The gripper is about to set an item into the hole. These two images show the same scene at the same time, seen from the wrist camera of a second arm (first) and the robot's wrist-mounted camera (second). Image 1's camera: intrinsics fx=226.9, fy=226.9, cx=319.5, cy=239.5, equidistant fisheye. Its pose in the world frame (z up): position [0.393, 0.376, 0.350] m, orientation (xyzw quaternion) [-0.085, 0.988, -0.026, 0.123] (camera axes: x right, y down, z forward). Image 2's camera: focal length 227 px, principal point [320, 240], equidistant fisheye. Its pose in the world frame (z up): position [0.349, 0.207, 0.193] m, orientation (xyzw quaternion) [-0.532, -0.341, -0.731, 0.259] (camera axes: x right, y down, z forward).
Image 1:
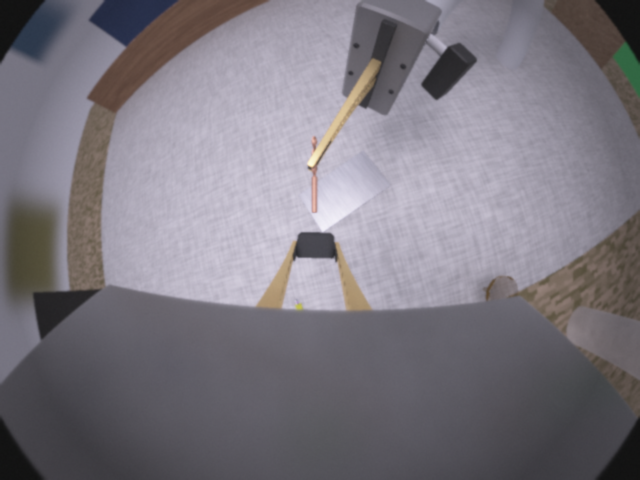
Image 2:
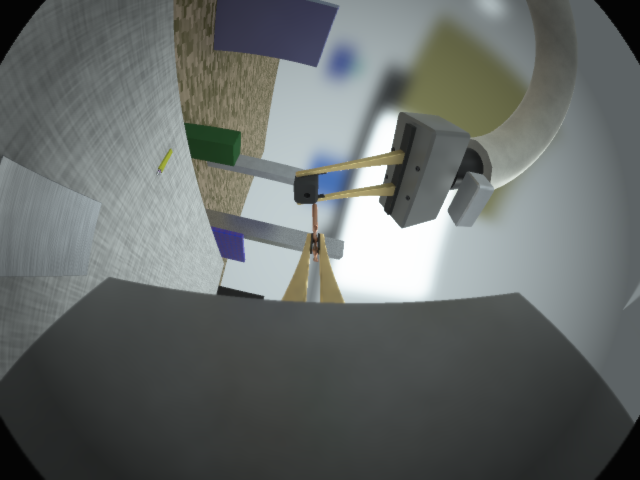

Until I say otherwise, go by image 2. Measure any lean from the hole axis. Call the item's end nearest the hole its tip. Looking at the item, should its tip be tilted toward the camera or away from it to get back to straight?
away
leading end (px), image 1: [314, 212]
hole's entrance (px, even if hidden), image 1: [313, 232]
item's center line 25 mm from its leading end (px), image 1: [314, 174]
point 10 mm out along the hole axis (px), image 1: [314, 217]
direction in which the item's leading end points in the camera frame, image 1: [0.01, 1.00, 0.00]
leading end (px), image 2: [314, 205]
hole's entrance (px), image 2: [306, 195]
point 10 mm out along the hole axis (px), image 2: [306, 203]
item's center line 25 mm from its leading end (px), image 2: [315, 229]
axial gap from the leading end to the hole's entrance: 12 mm
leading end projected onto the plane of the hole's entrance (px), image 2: [315, 195]
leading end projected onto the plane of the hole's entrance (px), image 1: [314, 232]
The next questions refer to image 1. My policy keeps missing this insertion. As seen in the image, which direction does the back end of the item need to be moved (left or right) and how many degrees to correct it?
Right, 2.1 degrees
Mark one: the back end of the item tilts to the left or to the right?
left
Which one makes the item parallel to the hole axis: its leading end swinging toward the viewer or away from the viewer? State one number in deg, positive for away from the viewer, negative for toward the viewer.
-2.7
